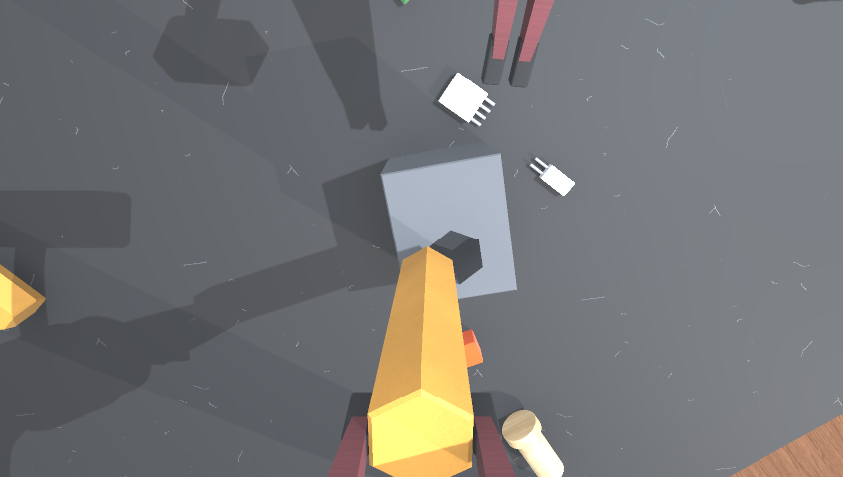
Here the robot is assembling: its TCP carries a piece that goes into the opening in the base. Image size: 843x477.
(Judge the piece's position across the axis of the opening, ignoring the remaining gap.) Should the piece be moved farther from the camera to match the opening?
No

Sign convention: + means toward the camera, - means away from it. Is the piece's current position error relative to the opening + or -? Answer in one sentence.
The error is -.

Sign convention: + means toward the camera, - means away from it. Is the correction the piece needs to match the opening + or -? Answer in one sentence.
The correction is +.

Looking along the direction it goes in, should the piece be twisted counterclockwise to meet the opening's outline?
Yes.

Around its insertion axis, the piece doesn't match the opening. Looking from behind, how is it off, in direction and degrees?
Clockwise by 10°

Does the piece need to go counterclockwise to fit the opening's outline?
Yes

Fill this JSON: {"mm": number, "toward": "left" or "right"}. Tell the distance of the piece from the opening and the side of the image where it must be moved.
{"mm": 16.7, "toward": "right"}

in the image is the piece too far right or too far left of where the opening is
too far left

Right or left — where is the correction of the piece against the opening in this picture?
Right

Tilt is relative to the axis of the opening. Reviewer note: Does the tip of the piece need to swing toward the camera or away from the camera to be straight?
The tip needs to swing 3° toward the camera.

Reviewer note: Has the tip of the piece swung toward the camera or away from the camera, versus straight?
The tip has swung 3° away from the camera.

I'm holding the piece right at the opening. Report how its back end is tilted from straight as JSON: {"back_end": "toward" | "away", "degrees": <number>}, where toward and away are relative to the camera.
{"back_end": "toward", "degrees": 3}
